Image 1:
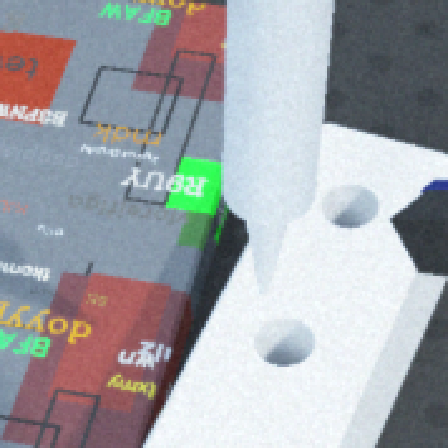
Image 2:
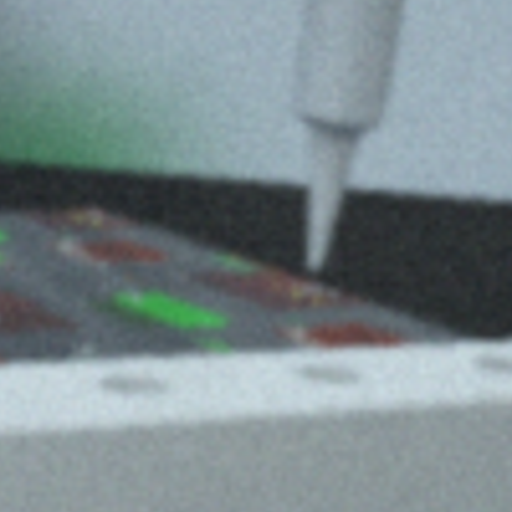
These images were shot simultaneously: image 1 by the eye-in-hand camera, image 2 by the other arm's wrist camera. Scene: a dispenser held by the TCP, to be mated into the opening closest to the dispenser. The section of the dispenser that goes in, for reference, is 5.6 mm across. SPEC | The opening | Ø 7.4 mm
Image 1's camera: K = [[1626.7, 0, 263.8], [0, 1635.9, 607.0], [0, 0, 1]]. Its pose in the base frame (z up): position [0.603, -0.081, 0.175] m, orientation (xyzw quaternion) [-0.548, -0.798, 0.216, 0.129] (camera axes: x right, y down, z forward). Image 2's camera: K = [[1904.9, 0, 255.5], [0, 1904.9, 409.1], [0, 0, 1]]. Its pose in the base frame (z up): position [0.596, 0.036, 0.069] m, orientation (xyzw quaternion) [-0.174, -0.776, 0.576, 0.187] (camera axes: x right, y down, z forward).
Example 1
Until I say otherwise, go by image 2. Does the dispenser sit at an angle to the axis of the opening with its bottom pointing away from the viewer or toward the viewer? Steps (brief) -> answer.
If it were straight, the dispenser would be seen about 79° from end-on
It's seen about 76° from end-on
Its back end leans 79 - 76 = 3° toward the viewer, so its bottom points away from the viewer
So: away
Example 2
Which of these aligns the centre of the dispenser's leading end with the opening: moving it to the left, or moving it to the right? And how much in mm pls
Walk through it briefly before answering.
Bottom at (313, 267), opening at (329, 374)
Gap along the axis ≈ 11.3 mm
Pushed straight in, it lands at (303, 372)
Its miss has a component of 25.9 px to the left
Scale that way ≈ 9.44 px/mm
Offset = 25.9 / 9.44 = 2.7 mm
So: 2.7 mm right
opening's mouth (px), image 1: (284, 342)
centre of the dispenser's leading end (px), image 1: (263, 291)
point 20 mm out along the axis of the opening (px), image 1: (280, 226)
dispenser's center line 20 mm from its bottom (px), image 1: (270, 164)
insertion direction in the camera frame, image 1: [0.03, 0.49, 0.87]
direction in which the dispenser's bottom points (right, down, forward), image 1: [-0.04, 0.48, 0.88]
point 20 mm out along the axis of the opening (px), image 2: (348, 187)
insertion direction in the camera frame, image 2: [-0.09, 0.96, 0.27]
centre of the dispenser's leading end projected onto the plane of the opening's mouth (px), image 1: (266, 353)
